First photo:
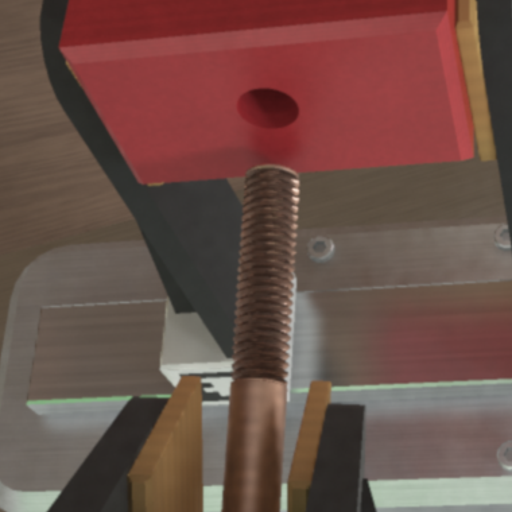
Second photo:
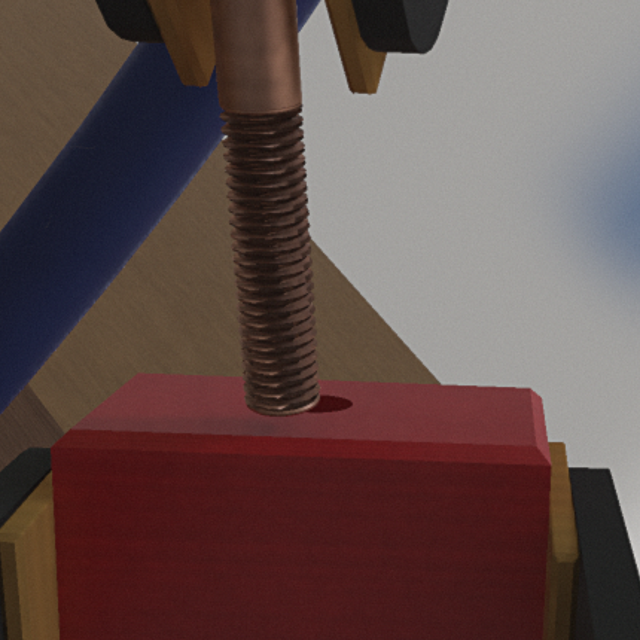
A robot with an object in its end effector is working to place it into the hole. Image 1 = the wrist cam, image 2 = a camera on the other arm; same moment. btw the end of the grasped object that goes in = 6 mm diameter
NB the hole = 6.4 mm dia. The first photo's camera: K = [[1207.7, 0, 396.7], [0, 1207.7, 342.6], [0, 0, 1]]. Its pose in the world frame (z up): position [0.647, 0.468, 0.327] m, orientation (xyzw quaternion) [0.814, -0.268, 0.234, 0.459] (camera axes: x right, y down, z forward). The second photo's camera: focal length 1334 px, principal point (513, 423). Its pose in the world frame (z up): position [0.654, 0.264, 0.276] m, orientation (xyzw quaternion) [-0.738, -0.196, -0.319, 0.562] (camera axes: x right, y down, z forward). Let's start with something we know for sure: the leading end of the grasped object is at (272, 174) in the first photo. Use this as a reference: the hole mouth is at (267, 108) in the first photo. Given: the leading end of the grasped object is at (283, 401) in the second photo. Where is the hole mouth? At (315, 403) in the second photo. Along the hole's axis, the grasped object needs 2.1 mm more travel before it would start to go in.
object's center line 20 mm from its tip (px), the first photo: (261, 353)
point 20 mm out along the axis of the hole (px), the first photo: (250, 276)
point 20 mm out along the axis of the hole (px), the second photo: (316, 164)
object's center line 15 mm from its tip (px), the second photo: (269, 217)
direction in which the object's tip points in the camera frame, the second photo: [-0.01, 0.89, 0.45]
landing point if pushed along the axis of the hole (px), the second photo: (283, 427)
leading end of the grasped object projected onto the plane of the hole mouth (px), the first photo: (274, 158)
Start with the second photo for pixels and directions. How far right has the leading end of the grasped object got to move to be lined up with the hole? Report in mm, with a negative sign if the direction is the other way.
2.6
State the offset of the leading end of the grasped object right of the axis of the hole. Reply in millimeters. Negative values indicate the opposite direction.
-2.6
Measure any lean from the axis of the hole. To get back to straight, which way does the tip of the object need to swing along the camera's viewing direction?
Toward the camera
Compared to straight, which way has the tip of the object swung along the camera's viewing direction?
Away from the camera
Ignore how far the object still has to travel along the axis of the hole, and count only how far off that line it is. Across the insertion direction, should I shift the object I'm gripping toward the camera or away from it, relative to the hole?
I should shift it away from the camera.
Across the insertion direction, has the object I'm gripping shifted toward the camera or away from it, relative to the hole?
It has shifted toward the camera.
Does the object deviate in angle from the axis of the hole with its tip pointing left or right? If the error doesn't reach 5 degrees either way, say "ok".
ok
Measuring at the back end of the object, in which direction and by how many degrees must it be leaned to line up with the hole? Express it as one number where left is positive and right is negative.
-4°
